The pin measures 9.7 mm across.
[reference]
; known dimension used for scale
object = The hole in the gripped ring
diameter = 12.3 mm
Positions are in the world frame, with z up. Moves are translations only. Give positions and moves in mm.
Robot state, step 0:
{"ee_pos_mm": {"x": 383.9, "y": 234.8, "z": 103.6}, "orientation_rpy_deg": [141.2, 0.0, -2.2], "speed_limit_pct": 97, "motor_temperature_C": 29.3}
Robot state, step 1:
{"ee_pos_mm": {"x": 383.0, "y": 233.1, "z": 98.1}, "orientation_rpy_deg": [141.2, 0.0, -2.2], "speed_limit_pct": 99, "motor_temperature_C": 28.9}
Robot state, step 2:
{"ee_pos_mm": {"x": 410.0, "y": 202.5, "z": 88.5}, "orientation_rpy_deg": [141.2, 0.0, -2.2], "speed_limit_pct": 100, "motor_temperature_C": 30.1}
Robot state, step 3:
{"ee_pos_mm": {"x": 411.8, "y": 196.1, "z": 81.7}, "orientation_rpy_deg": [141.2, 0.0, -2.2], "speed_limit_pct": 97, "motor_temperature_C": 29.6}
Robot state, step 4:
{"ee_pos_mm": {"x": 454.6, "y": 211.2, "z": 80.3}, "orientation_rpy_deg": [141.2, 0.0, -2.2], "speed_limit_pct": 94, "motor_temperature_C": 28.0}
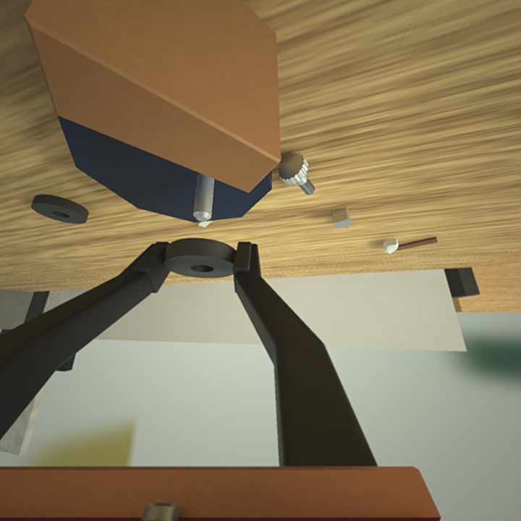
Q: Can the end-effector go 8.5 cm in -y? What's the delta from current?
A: {"x": 0.0, "y": -85.0, "z": 0.0}

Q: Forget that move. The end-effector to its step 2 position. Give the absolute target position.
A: {"x": 410.0, "y": 202.5, "z": 88.5}
